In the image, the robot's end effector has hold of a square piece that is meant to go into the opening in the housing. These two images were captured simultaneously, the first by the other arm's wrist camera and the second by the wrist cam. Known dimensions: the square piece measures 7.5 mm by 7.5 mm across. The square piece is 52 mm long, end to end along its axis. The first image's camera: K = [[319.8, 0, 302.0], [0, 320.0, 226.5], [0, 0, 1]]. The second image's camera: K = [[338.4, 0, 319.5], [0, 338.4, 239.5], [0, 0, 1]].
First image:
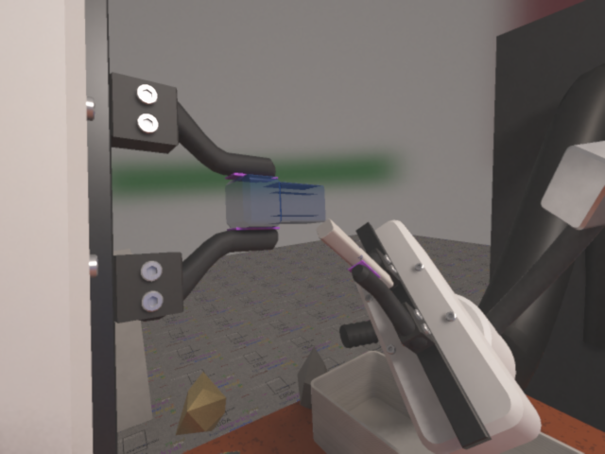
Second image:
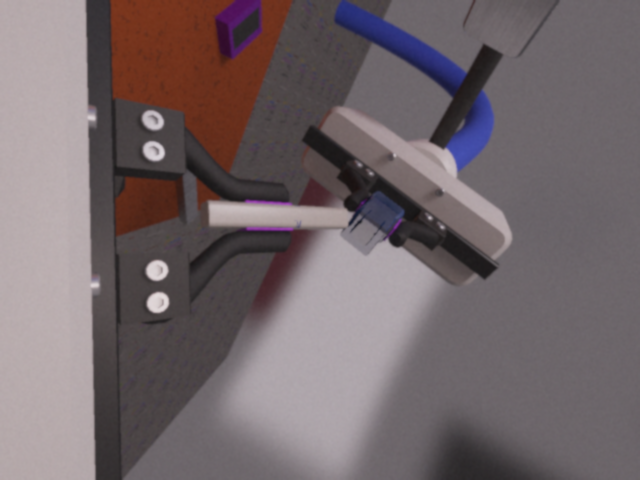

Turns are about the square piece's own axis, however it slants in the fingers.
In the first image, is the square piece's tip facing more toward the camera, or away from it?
Toward
